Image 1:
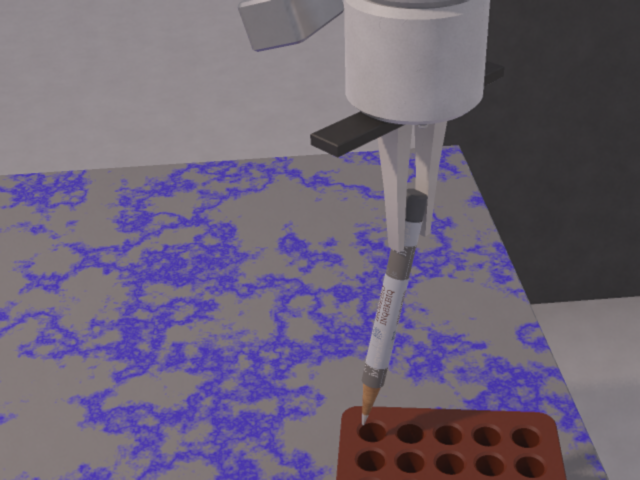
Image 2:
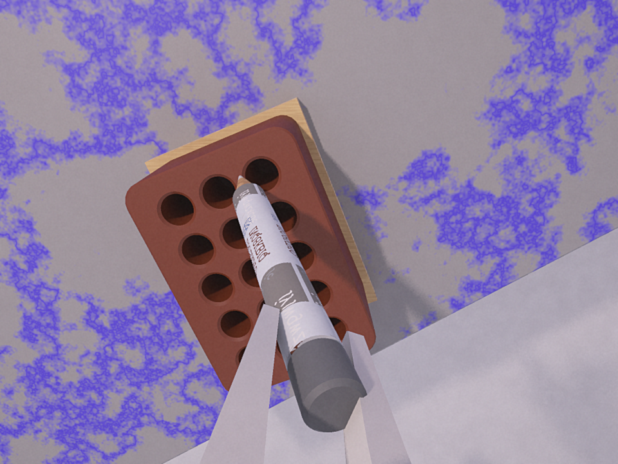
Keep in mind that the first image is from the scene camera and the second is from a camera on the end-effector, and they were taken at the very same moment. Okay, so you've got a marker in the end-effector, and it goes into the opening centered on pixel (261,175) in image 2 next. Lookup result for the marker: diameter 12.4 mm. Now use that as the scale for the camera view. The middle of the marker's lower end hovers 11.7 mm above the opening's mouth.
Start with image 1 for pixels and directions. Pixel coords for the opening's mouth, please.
(372,430)
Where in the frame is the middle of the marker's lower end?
(363,424)
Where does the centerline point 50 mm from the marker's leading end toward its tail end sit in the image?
(380,346)
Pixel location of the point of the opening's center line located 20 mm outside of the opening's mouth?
(372,404)
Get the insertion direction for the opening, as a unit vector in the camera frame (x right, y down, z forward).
[0.03, 0.83, 0.56]
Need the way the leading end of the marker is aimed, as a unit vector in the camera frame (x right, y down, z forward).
[-0.17, 0.90, 0.39]
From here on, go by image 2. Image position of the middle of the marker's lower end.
(240,176)
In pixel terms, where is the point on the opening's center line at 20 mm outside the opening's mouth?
(257,185)
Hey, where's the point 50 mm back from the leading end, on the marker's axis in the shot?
(258,221)
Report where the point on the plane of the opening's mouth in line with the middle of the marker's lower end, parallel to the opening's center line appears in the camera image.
(243,171)
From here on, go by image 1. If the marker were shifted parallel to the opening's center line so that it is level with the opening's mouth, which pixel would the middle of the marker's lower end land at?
(363,439)
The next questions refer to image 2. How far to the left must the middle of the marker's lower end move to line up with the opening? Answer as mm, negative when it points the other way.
-8
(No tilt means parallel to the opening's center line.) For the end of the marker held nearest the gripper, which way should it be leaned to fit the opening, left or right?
left
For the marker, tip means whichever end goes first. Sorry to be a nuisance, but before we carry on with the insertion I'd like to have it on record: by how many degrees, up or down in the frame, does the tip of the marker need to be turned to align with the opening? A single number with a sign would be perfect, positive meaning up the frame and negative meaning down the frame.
-5.7°
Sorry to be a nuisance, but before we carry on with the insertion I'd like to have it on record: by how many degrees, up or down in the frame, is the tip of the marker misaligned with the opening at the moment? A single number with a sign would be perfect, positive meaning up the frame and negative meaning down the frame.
+5.7°
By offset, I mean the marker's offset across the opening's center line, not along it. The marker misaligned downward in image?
No
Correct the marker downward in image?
Yes
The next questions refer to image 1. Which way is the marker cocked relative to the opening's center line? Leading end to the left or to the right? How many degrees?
Left, 11.1°
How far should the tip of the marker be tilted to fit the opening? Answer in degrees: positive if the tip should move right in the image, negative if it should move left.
+11.1°
